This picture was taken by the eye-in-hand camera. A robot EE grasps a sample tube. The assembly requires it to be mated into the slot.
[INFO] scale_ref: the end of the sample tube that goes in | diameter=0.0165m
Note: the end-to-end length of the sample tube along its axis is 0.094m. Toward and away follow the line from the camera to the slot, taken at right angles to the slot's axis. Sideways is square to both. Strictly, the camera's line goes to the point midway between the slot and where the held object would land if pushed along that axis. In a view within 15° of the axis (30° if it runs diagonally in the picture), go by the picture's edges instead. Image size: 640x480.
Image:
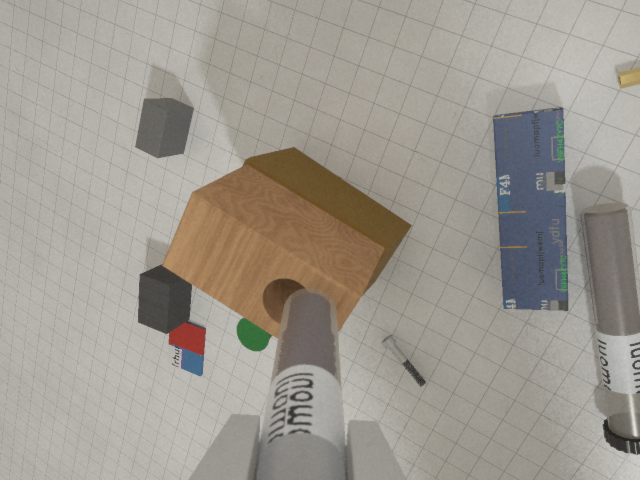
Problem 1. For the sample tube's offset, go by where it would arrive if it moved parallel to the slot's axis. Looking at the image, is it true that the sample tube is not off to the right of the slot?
No
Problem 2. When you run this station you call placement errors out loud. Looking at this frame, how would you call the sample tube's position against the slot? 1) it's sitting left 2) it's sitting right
2
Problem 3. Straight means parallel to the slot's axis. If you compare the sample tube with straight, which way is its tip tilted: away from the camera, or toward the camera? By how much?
Away from the camera, 12 degrees
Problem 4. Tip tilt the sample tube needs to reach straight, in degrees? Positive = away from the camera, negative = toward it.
-12°
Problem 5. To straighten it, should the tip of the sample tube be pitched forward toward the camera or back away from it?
The tip should be pitched forward toward the camera.
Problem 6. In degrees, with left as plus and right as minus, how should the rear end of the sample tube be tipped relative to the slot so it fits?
+11°
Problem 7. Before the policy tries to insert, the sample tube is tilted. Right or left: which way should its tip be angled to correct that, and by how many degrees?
Right, 11 degrees
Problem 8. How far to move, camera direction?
6.1 mm away from the camera.
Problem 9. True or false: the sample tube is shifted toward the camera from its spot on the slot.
True
